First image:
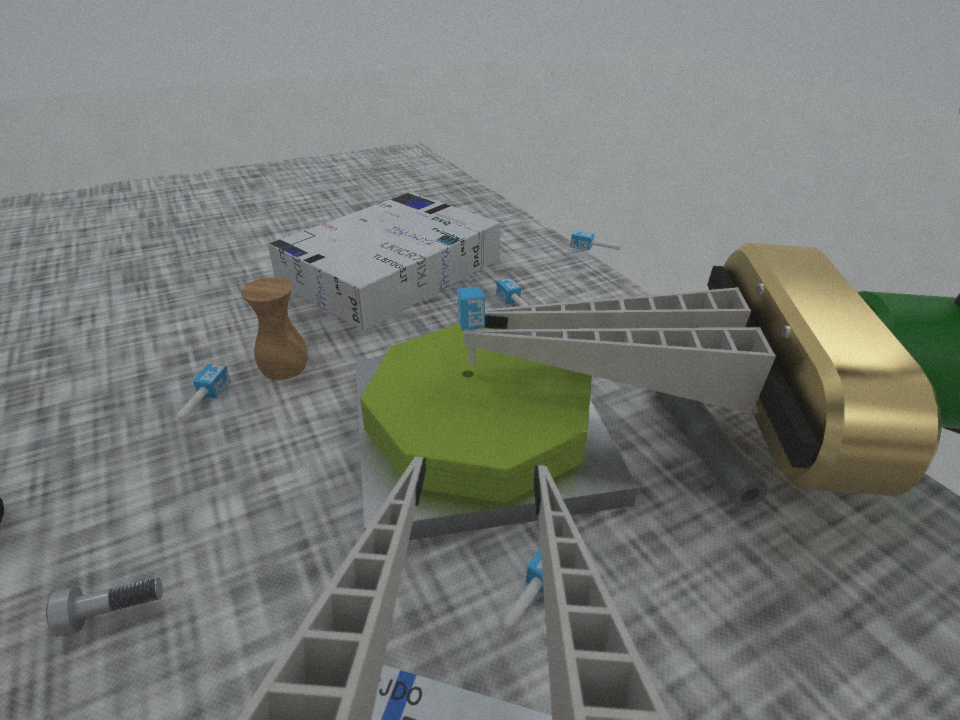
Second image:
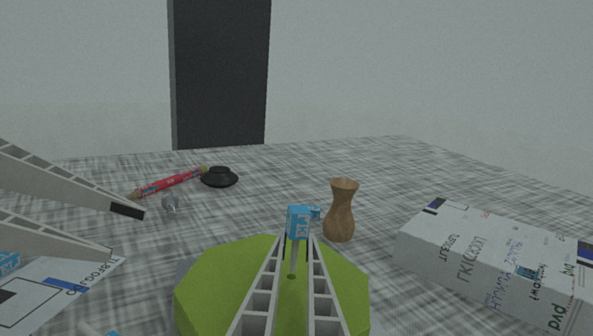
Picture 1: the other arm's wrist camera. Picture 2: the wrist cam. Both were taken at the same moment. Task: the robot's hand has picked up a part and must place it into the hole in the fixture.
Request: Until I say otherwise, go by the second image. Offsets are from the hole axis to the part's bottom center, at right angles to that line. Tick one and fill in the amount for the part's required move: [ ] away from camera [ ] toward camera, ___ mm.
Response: Away from camera, 2 mm

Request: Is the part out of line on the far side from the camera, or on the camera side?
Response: On the camera side, 2 mm.

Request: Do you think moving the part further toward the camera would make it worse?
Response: Yes

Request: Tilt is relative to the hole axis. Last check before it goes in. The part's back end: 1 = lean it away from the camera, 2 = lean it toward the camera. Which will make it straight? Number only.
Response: 2
